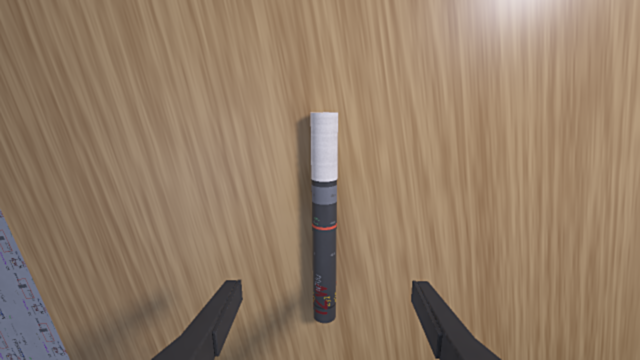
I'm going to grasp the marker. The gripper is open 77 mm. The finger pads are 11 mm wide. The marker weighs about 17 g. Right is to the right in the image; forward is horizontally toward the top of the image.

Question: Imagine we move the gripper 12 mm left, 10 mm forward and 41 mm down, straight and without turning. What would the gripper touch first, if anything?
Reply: Nothing

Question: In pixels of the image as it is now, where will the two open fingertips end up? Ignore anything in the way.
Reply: (238, 231) and (371, 231)

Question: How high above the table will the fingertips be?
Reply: 30 mm

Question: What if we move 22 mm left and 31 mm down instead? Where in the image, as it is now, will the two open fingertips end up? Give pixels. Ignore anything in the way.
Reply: (217, 255) and (355, 256)

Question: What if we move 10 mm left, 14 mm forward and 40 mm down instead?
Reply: (241, 225) and (376, 225)
